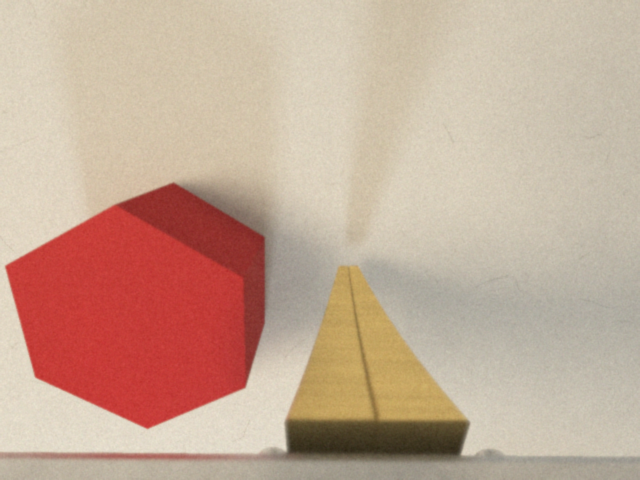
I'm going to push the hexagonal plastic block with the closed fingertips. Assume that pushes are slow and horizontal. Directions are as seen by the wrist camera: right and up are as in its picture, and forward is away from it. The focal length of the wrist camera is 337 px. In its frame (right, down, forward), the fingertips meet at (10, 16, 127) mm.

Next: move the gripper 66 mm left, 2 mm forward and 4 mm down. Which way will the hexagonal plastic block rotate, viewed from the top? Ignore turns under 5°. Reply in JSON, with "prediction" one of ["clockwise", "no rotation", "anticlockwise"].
{"prediction": "no rotation"}
